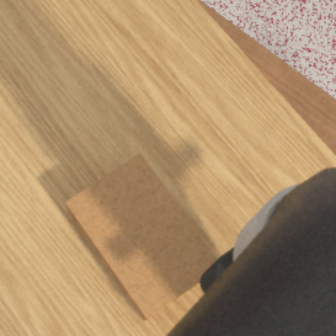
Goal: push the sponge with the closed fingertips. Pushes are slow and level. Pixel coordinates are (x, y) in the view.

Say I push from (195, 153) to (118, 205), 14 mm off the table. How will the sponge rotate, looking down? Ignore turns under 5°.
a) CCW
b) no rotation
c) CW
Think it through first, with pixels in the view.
In the view, it goes mostly left.
The center of mass is at (142, 237).
The push's line passes above the center of mass.
Pushing left, above the center of mass, turns it counterclockwise.
Answer: a
